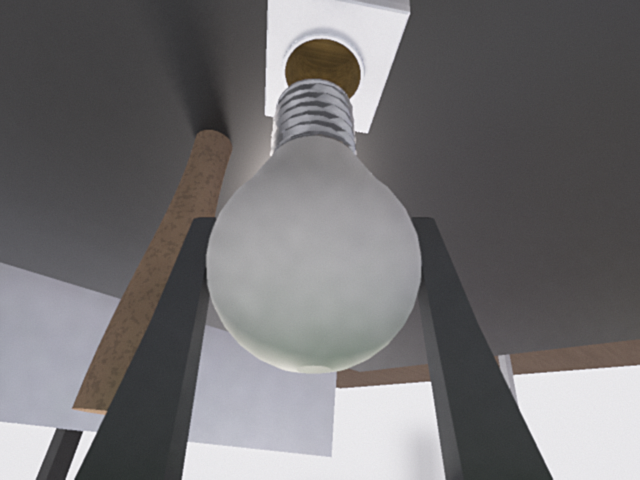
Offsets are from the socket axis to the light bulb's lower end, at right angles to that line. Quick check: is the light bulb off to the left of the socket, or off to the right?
It's off to the left.
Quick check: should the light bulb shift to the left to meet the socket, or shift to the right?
It should shift to the right.
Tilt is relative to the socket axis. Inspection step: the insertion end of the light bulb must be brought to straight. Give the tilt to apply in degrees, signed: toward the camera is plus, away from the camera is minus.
2°
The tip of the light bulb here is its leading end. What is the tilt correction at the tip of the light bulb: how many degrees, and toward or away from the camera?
2° toward the camera
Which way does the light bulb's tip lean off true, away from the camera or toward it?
Away
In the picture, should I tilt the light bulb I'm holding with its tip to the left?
No
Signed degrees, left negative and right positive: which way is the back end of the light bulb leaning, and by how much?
+5°
